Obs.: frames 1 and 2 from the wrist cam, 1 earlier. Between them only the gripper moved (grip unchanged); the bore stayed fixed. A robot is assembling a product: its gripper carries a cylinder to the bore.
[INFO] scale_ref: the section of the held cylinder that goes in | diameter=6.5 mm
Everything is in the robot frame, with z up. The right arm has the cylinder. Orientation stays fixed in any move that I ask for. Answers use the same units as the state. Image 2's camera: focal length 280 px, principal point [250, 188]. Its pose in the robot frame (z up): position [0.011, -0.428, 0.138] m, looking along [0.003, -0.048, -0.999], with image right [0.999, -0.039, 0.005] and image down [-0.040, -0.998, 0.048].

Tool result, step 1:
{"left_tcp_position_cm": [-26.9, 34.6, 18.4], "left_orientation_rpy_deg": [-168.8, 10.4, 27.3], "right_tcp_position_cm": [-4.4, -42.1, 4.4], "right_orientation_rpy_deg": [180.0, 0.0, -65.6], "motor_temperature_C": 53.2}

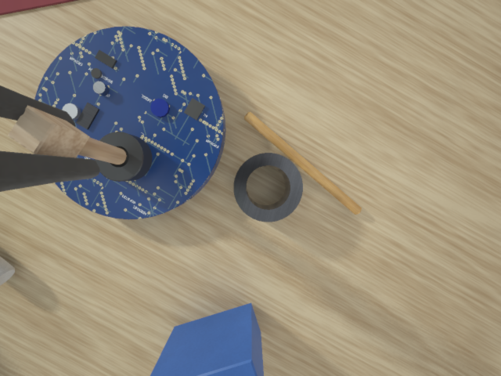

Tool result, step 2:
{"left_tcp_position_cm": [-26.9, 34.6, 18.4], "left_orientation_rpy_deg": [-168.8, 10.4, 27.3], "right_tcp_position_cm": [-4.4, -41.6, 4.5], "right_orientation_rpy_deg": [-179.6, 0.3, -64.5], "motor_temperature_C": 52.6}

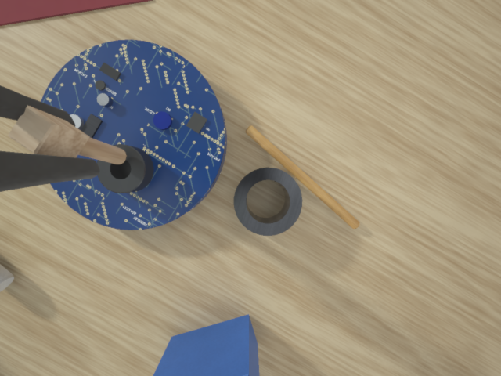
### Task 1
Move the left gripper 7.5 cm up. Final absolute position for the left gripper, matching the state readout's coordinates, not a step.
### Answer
[-26.9, 34.6, 25.9]
